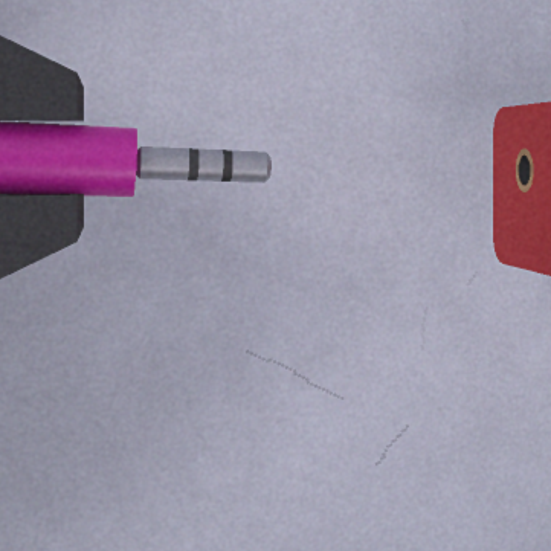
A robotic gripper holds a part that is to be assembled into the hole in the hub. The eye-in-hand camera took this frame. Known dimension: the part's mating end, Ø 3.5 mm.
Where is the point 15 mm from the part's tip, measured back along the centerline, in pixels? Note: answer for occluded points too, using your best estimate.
(124, 162)
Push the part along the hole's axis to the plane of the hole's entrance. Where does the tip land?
(524, 166)
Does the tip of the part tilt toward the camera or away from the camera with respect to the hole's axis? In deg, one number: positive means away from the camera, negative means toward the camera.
0
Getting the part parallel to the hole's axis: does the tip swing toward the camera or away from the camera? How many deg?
0 degrees
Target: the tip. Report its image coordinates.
(269, 167)
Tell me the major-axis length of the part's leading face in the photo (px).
21
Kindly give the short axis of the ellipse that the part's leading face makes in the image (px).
4
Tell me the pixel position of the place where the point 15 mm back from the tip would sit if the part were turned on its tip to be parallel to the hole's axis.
(124, 168)
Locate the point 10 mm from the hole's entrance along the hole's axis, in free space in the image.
(450, 170)
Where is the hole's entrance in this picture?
(524, 170)
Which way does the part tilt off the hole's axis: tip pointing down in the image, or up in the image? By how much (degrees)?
2 degrees down
